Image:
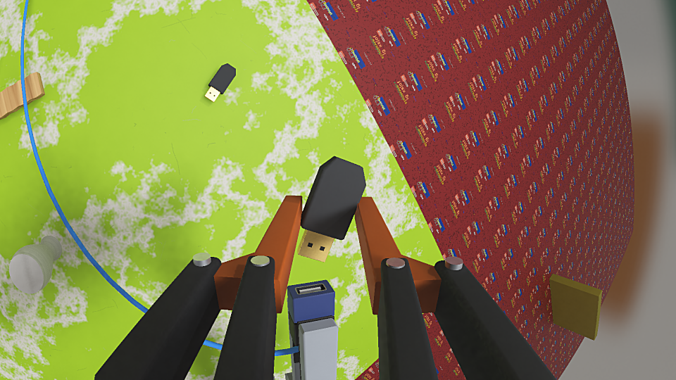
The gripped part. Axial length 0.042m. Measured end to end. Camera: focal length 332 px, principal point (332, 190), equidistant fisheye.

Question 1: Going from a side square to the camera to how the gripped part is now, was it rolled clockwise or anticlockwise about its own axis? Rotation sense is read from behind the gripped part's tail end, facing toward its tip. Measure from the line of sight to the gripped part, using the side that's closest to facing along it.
Anticlockwise
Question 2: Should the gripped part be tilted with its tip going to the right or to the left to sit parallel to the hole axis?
Right
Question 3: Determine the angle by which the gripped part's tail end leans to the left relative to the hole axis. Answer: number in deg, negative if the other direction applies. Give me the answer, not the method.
-20.6
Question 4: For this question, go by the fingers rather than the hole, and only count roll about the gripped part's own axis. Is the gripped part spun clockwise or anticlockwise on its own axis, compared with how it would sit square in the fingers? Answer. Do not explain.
Anticlockwise
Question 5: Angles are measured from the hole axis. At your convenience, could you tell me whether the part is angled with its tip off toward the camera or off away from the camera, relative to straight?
Toward
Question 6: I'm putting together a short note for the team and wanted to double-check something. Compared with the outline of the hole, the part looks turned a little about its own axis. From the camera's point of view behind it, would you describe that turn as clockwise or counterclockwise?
Clockwise
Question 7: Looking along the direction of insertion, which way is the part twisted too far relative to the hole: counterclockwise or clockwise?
clockwise
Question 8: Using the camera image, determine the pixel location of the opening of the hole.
(310, 288)
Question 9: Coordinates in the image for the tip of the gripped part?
(310, 256)
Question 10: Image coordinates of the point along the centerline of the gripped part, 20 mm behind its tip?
(327, 213)
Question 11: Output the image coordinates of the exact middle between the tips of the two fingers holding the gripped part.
(328, 207)
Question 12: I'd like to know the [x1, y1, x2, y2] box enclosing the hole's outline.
[295, 283, 325, 294]
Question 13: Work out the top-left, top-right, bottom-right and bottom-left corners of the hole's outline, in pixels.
(295, 288), (322, 283), (325, 289), (298, 294)
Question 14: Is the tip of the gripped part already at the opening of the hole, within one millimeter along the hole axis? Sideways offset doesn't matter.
No
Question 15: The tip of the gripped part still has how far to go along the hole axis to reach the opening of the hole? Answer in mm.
16.1 mm
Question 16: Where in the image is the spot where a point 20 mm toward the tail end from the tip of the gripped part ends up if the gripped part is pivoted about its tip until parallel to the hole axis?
(310, 211)
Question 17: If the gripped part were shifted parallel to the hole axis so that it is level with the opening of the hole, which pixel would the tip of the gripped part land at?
(311, 288)
